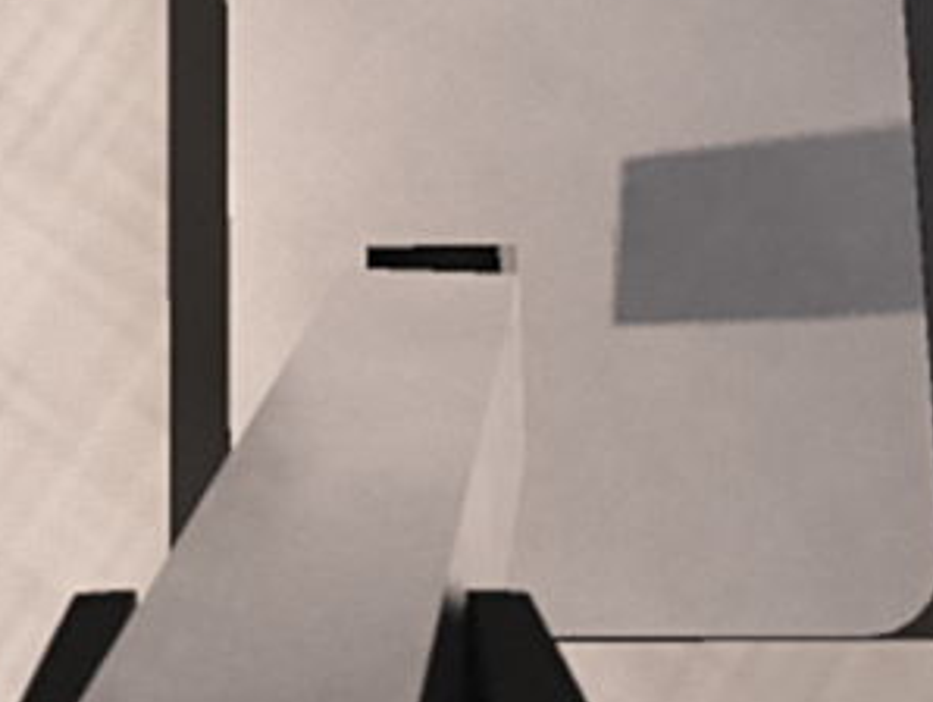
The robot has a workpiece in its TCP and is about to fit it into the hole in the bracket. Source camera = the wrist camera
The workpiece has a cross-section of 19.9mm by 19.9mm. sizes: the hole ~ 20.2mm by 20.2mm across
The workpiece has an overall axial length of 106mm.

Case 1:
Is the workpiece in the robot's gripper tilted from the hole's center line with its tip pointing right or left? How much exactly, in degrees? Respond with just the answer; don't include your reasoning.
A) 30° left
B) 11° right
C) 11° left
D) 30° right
B
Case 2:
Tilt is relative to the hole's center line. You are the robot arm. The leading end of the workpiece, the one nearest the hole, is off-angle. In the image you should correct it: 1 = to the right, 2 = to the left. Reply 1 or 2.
2
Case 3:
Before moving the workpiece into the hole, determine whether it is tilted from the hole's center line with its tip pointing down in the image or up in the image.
up
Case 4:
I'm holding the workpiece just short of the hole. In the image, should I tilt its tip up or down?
Down
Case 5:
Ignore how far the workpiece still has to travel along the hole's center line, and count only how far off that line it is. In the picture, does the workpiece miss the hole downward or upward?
It misses upward in the picture.
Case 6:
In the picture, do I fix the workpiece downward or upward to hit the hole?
Fix it downward in the picture.
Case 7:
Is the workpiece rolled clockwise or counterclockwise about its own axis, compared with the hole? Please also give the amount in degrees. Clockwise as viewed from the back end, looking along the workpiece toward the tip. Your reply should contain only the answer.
0°
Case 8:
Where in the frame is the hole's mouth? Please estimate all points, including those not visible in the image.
(443, 323)
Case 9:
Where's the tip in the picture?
(432, 361)
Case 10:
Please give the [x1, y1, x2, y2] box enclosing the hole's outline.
[366, 244, 521, 402]
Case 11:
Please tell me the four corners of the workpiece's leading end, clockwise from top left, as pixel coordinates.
(341, 268), (518, 275), (524, 457), (346, 446)
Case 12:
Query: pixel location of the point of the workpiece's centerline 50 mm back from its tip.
(362, 560)
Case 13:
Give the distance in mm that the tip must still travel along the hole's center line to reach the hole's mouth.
Unclear when looking along the axis: about 30 to 55 mm. A side view would help.
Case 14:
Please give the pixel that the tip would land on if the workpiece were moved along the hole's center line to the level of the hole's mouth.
(408, 302)
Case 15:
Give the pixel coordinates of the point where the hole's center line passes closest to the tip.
(474, 386)
